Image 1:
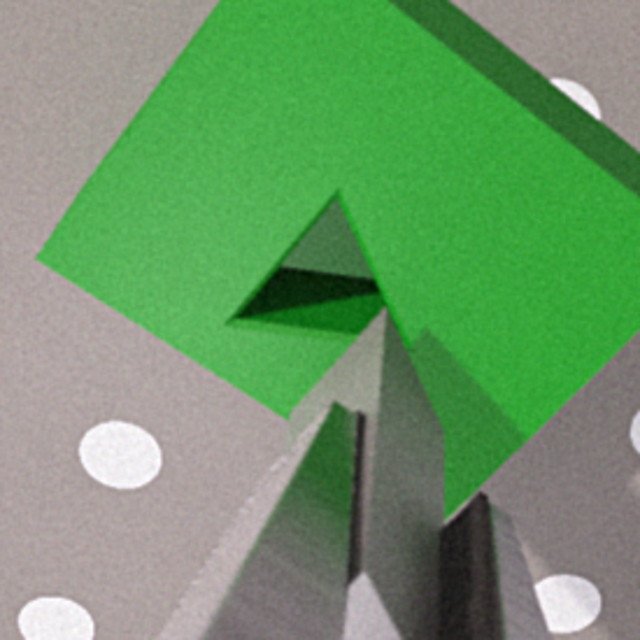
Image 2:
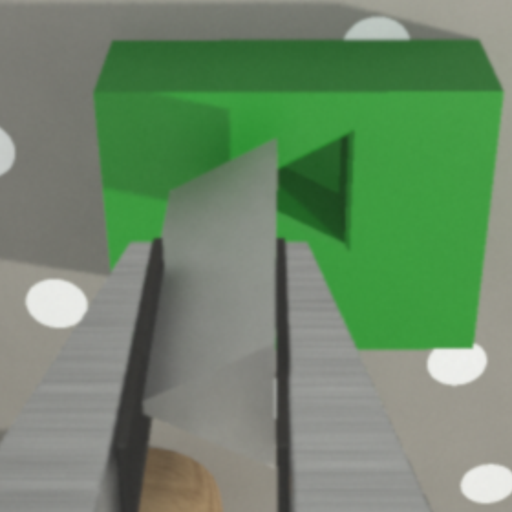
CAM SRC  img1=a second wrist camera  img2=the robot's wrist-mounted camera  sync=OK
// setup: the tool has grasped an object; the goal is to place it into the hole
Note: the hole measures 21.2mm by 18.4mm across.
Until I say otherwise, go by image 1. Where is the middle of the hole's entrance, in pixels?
(325, 290)
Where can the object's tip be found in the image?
(373, 385)
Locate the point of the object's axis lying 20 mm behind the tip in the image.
(364, 488)
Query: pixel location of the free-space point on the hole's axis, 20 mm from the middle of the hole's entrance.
(308, 380)
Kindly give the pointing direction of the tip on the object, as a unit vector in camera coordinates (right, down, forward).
[-0.01, -0.46, 0.89]
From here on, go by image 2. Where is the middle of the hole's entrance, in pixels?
(309, 193)
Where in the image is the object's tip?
(240, 191)
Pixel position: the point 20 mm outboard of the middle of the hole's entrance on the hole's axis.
(314, 268)
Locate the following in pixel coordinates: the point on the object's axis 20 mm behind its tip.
(235, 270)
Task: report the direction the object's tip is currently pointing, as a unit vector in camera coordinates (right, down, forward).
[0.01, -0.46, 0.89]
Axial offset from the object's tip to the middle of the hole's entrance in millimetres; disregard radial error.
6 mm
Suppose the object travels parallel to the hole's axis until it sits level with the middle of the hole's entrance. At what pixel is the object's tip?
(241, 172)
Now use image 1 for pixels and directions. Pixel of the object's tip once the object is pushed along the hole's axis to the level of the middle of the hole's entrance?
(376, 360)
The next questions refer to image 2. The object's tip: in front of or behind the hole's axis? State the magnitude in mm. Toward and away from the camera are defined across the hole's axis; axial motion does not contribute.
4 mm in front
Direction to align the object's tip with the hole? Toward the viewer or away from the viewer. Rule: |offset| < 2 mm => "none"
Away
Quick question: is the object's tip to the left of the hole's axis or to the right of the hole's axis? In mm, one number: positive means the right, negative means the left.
-11
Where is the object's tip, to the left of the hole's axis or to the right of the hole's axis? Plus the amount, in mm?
11 mm left
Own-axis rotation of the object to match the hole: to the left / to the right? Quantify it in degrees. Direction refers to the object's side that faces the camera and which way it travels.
0°
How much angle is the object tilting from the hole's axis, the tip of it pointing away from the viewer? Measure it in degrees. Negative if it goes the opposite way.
0
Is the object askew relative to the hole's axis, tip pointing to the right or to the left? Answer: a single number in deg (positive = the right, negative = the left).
1
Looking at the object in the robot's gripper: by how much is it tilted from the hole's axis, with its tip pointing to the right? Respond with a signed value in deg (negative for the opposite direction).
1
